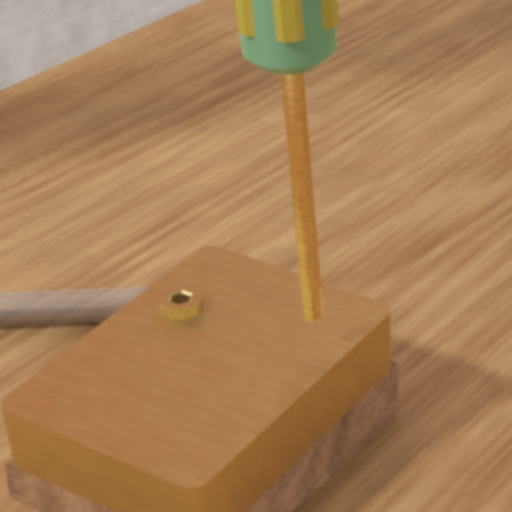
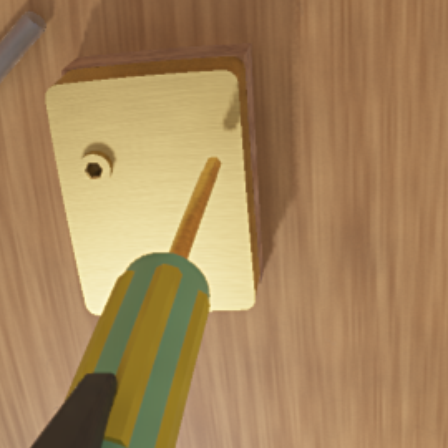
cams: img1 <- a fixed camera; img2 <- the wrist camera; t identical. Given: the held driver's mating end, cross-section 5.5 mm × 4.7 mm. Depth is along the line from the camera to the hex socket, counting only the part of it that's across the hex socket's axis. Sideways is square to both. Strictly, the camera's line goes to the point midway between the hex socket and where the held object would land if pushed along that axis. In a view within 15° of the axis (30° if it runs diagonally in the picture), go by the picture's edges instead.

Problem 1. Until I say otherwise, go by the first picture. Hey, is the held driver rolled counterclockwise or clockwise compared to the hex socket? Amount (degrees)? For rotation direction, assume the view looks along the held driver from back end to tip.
1° counterclockwise
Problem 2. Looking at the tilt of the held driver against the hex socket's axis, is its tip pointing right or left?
Right
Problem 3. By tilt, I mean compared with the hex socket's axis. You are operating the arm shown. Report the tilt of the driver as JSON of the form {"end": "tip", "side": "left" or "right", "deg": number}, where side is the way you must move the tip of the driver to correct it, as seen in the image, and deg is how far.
{"end": "tip", "side": "left", "deg": 2}
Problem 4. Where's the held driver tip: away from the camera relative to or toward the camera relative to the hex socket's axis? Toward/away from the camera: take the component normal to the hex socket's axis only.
Toward
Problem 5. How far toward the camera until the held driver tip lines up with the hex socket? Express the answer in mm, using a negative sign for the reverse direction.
-25.2
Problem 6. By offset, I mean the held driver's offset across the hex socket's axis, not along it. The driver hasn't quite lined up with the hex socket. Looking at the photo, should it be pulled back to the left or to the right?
It should be pulled back to the left.
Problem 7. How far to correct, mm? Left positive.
35.6 mm
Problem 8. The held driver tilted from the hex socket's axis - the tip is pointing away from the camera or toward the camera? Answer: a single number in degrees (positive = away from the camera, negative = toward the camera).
1
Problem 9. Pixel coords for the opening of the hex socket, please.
(180, 297)
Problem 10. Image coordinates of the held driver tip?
(313, 316)
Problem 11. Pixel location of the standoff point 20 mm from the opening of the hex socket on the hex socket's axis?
(173, 235)
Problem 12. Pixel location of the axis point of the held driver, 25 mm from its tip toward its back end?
(306, 236)
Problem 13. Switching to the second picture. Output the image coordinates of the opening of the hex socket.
(93, 170)
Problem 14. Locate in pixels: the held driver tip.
(213, 163)
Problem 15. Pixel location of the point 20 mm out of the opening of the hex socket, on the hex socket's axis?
(76, 194)
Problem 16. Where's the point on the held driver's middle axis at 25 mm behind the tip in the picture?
(200, 196)
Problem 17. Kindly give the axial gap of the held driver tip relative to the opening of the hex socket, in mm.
7.2
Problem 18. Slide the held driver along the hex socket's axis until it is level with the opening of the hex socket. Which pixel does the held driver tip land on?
(216, 155)
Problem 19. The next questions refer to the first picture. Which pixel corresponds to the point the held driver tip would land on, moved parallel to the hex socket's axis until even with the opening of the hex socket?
(314, 338)
